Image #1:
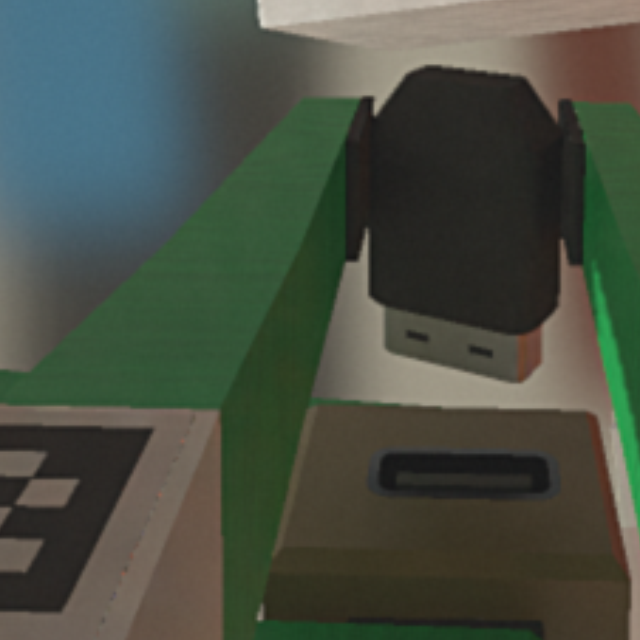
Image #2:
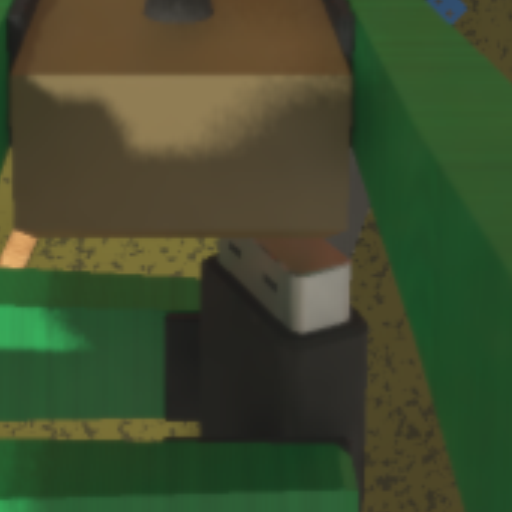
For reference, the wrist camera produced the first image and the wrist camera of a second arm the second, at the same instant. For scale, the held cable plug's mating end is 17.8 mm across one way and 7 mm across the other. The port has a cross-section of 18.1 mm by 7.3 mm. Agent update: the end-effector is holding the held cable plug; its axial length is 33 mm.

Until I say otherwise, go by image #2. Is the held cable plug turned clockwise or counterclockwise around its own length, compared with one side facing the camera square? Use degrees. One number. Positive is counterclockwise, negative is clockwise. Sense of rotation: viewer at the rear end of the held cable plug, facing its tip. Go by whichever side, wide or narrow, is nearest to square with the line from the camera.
-30

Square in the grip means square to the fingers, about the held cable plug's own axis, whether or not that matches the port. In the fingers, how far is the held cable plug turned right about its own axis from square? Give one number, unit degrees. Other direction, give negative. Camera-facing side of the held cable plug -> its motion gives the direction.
+25

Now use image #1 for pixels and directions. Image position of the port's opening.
(464, 472)

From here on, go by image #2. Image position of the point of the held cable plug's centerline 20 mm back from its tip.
(278, 407)

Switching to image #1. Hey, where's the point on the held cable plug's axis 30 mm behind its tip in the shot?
(465, 101)

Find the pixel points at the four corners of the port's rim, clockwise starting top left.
(381, 451), (547, 455), (551, 494), (376, 490)

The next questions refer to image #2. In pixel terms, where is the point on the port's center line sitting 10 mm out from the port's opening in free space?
(178, 250)

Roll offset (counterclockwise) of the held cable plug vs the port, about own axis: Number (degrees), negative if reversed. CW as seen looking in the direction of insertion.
-25

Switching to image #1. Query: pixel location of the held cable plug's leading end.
(462, 355)

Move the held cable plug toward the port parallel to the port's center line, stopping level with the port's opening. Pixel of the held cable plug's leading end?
(461, 419)

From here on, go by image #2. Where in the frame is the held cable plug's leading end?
(281, 232)

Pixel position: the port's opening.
(178, 160)

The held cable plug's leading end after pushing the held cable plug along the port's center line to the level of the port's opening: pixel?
(282, 161)

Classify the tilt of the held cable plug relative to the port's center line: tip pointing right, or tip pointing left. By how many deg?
0°
